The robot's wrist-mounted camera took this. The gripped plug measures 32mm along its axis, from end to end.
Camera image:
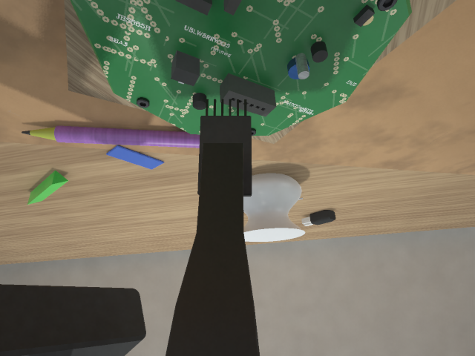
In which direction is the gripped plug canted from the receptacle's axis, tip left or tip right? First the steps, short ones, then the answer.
Tip at (226, 99)
10 mm back along its center line: (226, 127)
If it were straight, that would be at (227, 124)
The difference has a component of 1.7 px left
At about 3.11 px/mm, that's 1.7 / 3.11 = 0.5 mm
Its back end leans asin(0.5 / 10) = 3° that way, so its tip points right
=> Right

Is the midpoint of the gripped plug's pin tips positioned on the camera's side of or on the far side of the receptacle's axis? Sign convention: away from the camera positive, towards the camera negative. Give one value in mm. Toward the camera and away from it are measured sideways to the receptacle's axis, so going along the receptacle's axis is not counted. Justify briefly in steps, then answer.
Tip at (226, 99), receptacle at (248, 104)
Gap along the axis ≈ 3.2 mm
Pushed straight in, it lands at (226, 92)
Its miss has a component of 13.8 px towards the camera
Scale that way ≈ 1.9 px/mm
Offset = 13.8 / 1.9 = 7.3 mm
=> -7.3

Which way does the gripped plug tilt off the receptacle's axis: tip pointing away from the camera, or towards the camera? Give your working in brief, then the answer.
If it were straight, the gripped plug would be seen about 50° from end-on
It's seen about 59° from end-on
Its back end leans 59 - 50 = 9° away from the camera, so its tip points towards the camera
=> Towards

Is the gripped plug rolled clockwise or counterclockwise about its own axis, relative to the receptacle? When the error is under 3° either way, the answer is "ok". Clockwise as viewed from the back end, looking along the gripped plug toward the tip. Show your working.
Across its tip, its midline runs from (206, 99) to (246, 99)
Matched to the receptacle, that would run from (207, 94) to (243, 104)
So it's rolled about 29° counterclockwise
=> Counterclockwise

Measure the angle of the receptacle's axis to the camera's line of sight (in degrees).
52°

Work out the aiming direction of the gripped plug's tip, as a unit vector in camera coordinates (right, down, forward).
[0.00, -0.97, 0.24]
